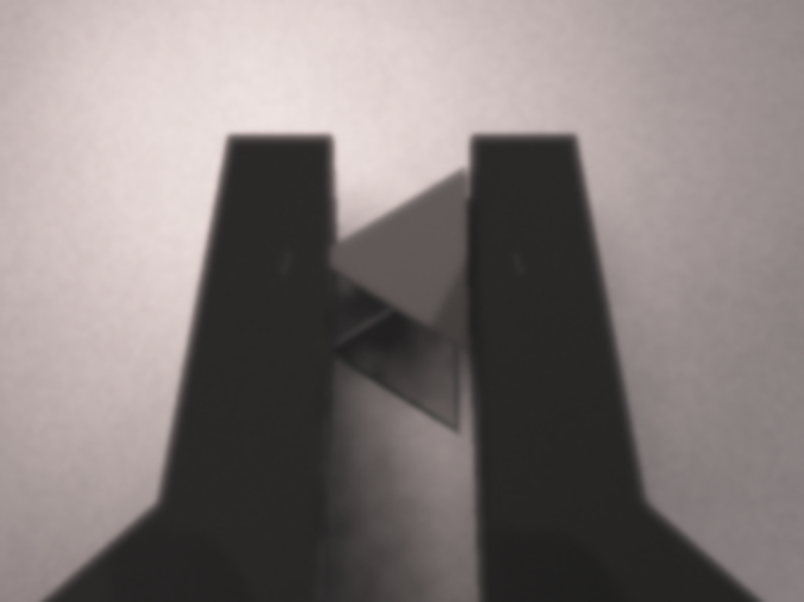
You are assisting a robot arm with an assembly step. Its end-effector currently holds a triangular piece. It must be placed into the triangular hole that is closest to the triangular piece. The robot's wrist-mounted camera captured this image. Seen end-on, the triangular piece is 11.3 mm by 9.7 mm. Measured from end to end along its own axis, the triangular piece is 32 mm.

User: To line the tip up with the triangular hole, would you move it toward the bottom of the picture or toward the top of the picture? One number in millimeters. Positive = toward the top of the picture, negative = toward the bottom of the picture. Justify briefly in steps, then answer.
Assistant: Tip at x=428, y=281, triangular hole at x=412, y=349
Gap along the axis ≈ 1.3 mm
Pushed straight in, it lands at x=428, y=282
Its miss has a component of 67.2 px toward the top of the picture
Scale that way ≈ 12.91 px/mm
Offset = 67.2 / 12.91 = 5.2 mm
Answer: -5.2

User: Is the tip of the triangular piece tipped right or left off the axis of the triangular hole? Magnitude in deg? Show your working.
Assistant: Tip at x=428, y=281
30 mm back along its center line: x=416, y=258
If it were straight, that would be at x=435, y=258
The difference has a component of 18.3 px left
At about 15.31 px/mm, that's 18.3 / 15.31 = 1.2 mm
Its rear end leans asin(1.2 / 30) = 2° that way, so its tip points right
Answer: 2° right
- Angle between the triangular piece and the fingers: 61°
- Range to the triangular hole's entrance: 14.7 cm
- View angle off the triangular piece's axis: 3°
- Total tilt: 2°
